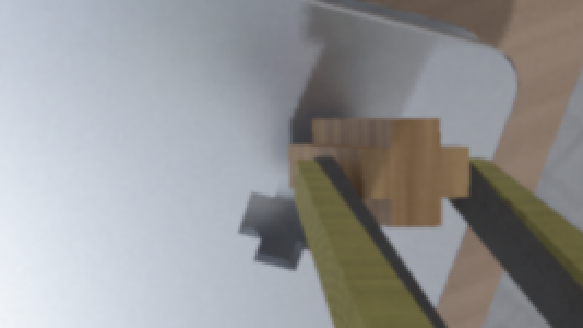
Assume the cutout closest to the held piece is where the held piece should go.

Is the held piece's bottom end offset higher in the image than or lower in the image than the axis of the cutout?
higher
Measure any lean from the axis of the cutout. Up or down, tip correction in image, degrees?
Up 16°
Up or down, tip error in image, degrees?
Down 16°
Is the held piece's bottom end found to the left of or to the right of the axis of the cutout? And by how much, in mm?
4.2 mm right
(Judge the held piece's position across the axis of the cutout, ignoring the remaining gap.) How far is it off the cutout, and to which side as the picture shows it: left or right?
4.2 mm to the right
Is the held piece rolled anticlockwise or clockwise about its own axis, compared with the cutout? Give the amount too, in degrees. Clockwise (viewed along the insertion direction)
15 degrees anticlockwise
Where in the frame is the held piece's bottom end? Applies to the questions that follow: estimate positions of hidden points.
(334, 165)
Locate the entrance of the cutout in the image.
(289, 223)
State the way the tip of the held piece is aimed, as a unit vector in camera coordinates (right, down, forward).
[-0.06, -0.01, 1.00]
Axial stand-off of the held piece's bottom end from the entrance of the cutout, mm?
3.7 mm
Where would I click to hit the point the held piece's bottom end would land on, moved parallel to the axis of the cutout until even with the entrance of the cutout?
(327, 156)
